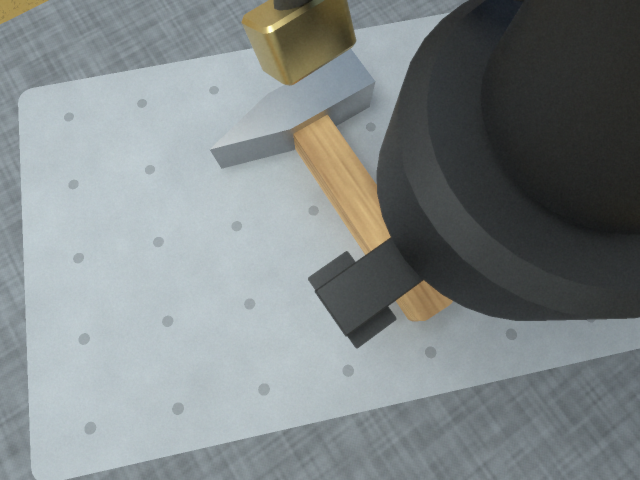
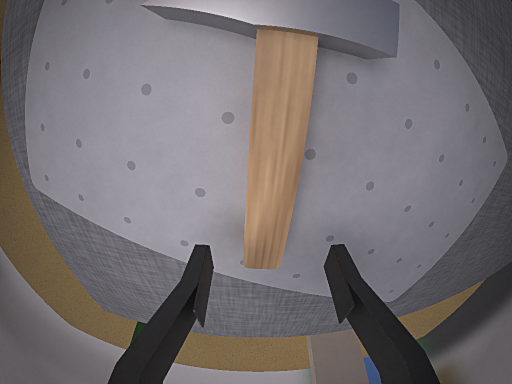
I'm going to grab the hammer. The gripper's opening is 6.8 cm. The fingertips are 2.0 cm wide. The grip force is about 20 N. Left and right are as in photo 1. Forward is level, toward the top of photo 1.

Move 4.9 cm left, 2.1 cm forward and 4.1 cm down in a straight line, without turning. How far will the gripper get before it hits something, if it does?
About 4.8 cm
